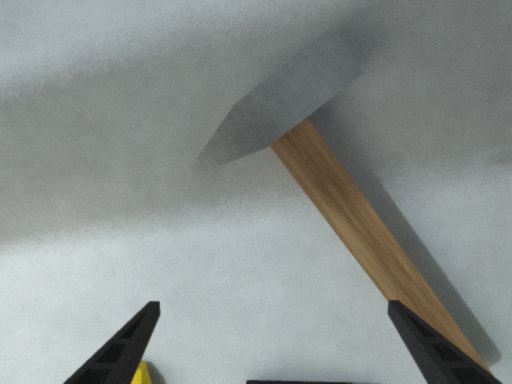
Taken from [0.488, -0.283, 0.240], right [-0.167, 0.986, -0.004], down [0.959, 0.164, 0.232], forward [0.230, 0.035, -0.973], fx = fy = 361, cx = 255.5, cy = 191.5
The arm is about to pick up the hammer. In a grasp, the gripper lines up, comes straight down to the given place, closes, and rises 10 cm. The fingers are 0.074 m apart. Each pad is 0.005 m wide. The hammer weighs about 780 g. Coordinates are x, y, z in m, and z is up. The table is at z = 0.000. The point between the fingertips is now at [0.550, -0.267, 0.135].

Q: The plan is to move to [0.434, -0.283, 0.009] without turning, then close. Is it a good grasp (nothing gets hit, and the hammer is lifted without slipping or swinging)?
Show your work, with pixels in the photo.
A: Open fingertips: [209, 14] and [334, 13]
Their height above the table: 0.009 m
Way in: clear.
Between the pads: nothing. They close 0.008 m to the side of it.
Answer: No

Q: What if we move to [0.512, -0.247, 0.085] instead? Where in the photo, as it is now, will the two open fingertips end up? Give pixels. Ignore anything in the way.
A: [244, 177] and [413, 176]

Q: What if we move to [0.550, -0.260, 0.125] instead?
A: [186, 295] and [397, 295]

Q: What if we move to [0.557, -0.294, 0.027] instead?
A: [161, 217] and [281, 217]

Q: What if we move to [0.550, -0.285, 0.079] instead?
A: [152, 237] and [308, 236]

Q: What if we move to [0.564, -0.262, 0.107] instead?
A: [186, 302] and [366, 301]

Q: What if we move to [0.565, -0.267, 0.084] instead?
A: [185, 278] and [342, 277]

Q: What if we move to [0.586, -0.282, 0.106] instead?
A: [133, 340] and [307, 340]

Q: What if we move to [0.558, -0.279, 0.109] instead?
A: [146, 286] and [331, 285]
